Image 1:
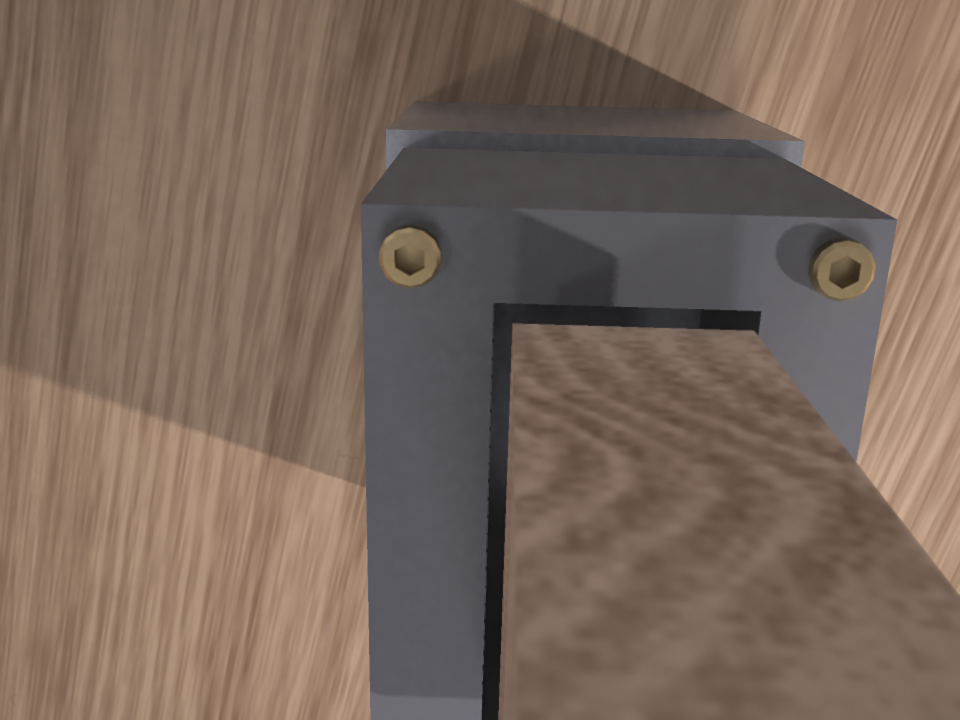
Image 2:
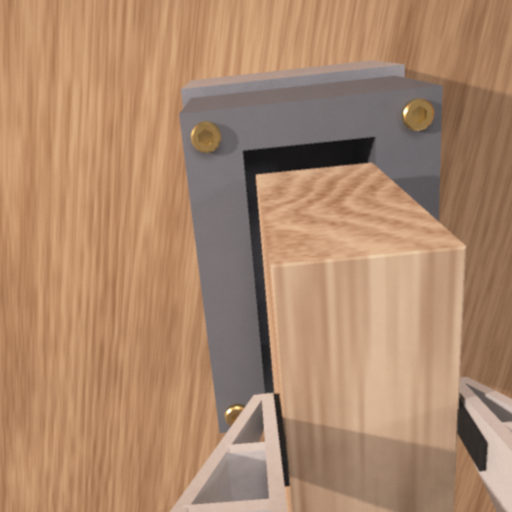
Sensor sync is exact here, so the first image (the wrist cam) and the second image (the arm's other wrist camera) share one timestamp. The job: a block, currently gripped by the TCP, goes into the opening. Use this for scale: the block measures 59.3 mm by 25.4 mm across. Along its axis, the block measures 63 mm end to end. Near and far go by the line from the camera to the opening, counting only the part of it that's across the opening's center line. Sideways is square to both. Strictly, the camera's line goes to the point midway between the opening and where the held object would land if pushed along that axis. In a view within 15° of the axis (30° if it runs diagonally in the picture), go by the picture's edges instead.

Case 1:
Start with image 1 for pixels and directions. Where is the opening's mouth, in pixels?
(607, 555)
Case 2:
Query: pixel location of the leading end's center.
(613, 570)
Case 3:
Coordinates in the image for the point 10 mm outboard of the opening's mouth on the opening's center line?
(616, 602)
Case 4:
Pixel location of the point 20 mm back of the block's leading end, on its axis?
(634, 682)
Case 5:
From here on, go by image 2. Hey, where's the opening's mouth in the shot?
(315, 276)
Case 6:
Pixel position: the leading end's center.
(319, 294)
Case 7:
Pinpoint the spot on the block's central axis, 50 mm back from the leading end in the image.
(356, 402)
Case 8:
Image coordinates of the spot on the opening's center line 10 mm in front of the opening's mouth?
(320, 291)
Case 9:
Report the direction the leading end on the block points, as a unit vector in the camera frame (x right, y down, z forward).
[0.01, -0.40, 0.92]
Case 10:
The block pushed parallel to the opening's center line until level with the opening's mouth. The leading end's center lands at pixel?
(316, 284)
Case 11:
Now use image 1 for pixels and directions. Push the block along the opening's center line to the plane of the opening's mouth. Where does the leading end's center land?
(608, 540)
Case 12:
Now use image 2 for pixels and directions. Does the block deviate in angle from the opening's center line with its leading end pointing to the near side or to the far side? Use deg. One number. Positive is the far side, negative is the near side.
0
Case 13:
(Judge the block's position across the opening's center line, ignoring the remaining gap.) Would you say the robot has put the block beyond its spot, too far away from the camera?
Yes
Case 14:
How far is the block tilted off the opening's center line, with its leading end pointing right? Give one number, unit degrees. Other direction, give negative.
0
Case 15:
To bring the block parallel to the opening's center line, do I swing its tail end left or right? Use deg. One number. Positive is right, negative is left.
0
